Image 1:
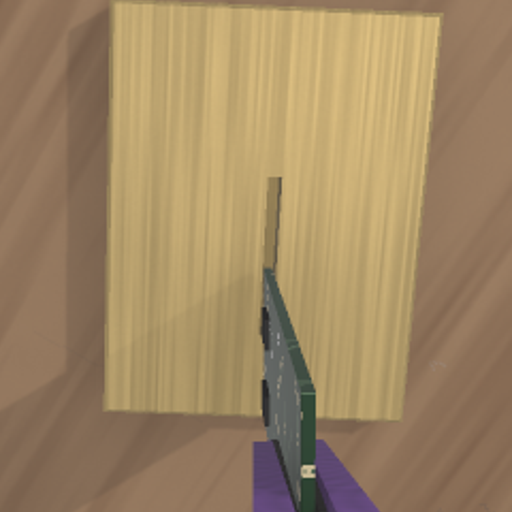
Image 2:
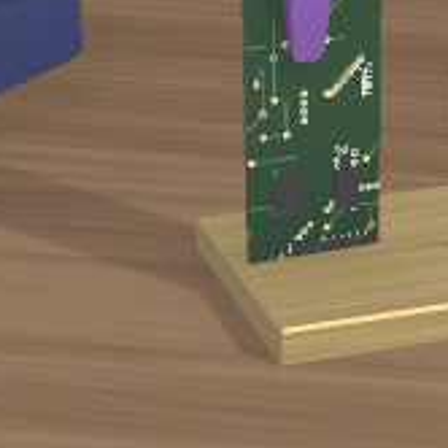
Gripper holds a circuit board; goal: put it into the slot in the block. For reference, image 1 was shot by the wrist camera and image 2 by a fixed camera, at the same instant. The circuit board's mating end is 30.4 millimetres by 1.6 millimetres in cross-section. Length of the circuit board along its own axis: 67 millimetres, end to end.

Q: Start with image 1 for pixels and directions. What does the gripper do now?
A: Twist the circuit board 3° clockwise, as seen from its back end. Shift the circuit board 16.6 mm toward the top of the picture. Then guide it straight in.
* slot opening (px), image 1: (270, 257)
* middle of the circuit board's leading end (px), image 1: (267, 342)
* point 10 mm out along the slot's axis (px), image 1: (275, 267)
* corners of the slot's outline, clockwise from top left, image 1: (268, 176), (282, 177), (272, 335), (258, 334)
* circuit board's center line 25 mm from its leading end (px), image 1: (277, 387)
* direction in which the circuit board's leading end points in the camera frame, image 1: [0.02, -0.21, 0.98]
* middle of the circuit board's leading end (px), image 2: (313, 252)
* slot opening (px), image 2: (384, 251)
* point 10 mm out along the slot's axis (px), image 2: (385, 210)
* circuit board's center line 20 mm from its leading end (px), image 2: (313, 166)
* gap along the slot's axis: 2.3 mm
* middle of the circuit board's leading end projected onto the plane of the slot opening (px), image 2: (313, 262)
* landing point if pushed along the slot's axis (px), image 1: (266, 339)

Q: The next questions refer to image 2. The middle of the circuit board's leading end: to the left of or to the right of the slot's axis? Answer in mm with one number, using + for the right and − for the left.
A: -15.5

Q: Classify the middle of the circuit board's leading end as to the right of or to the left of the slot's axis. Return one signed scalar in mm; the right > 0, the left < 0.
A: -15.5
